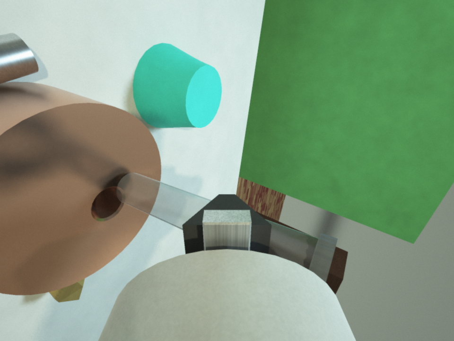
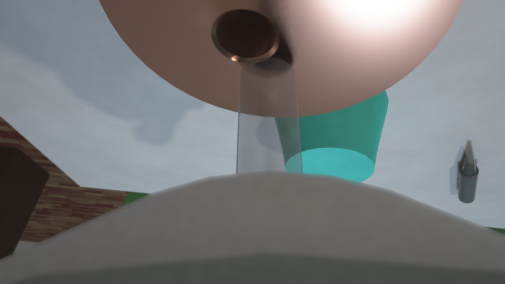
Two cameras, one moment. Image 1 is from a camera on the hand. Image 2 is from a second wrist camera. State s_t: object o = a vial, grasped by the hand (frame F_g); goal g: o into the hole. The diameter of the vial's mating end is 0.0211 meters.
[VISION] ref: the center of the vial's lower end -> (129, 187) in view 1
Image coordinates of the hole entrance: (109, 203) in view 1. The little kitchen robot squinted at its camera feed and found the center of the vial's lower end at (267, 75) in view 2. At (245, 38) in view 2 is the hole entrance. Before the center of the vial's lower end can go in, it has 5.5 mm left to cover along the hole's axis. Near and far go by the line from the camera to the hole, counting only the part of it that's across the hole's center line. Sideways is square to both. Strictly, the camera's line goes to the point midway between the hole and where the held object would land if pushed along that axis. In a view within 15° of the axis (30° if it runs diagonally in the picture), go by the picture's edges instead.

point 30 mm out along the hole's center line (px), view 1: (141, 222)
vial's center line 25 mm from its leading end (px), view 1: (156, 198)
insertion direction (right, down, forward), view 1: [-0.85, -0.32, 0.41]
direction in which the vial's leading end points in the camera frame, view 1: [-0.85, -0.24, 0.46]
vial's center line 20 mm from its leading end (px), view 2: (268, 118)
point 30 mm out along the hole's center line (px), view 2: (233, 105)
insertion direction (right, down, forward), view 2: [0.10, -0.85, 0.51]
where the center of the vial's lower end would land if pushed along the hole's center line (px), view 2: (268, 65)
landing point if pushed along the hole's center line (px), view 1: (124, 184)
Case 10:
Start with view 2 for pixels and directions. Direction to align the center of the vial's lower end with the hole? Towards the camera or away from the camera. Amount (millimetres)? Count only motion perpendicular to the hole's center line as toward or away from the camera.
11 mm towards
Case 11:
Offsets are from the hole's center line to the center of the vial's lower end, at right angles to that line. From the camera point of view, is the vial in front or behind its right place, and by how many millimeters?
Behind, 11 mm
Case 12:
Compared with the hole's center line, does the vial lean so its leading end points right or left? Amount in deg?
6 degrees left
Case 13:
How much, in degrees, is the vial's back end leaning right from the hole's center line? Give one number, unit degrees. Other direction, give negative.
6
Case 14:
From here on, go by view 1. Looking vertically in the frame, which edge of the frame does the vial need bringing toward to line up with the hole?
The bottom edge
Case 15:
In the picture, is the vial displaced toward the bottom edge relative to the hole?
No
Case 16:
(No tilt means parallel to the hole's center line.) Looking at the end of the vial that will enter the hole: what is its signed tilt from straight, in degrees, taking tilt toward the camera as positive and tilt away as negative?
-5°
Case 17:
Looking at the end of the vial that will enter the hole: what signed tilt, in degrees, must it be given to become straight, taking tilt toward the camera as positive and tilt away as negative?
5°
